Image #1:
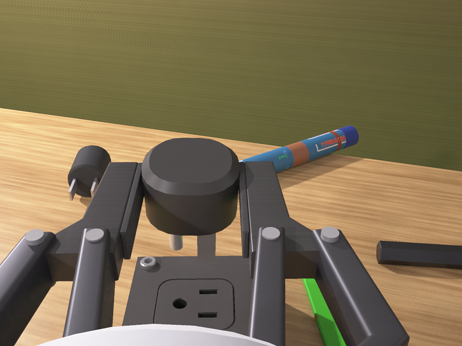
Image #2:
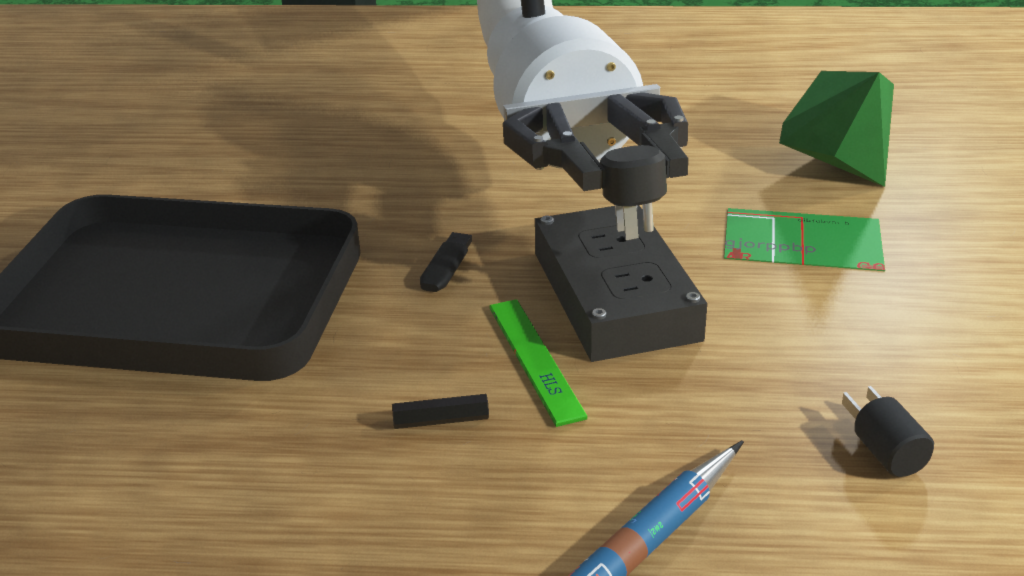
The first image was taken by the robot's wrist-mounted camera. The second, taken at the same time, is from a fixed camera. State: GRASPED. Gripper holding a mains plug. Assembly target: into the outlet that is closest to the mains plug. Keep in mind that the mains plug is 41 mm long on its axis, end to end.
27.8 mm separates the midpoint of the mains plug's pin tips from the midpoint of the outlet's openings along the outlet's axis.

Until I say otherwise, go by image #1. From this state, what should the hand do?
Swing the mains plug's top 12 degrees farther from the camera, pivoting on its lower end. Then guide it straight in.

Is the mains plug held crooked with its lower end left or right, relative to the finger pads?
left
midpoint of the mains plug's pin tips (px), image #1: (192, 246)
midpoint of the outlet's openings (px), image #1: (195, 303)
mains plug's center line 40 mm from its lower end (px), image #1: (190, 161)
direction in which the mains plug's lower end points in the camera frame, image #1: [-0.04, 0.76, 0.65]
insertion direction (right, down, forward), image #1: [0.00, 0.87, 0.49]
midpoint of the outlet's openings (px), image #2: (635, 280)
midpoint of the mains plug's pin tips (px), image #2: (637, 233)
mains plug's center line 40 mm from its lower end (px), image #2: (632, 155)
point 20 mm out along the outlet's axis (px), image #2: (637, 246)
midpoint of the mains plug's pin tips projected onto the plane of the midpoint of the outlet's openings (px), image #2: (635, 280)
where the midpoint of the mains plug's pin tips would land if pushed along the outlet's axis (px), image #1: (195, 303)
